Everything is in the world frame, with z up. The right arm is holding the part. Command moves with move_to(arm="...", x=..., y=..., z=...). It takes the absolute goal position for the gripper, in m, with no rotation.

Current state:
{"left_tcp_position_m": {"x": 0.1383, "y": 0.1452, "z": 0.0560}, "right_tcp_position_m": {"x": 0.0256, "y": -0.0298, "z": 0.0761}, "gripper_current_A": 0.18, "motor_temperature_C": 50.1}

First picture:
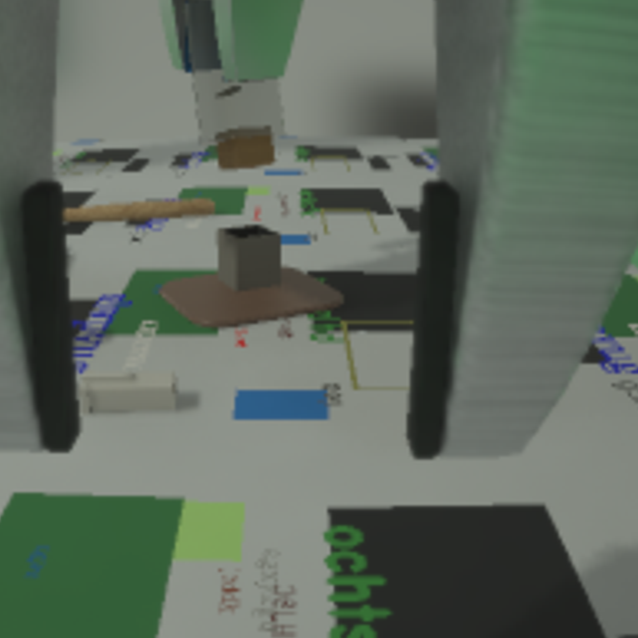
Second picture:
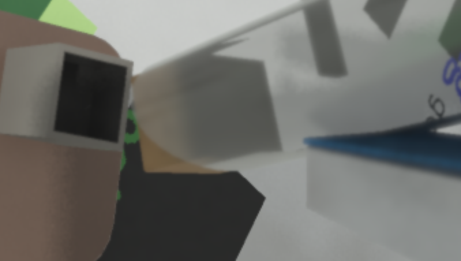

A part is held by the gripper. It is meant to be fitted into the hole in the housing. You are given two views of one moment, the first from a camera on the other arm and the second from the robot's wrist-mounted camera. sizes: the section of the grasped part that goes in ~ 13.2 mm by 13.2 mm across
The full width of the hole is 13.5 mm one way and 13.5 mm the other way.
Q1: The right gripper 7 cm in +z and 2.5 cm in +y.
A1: move_to(arm="right", x=0.0256, y=-0.0048, z=0.1461)
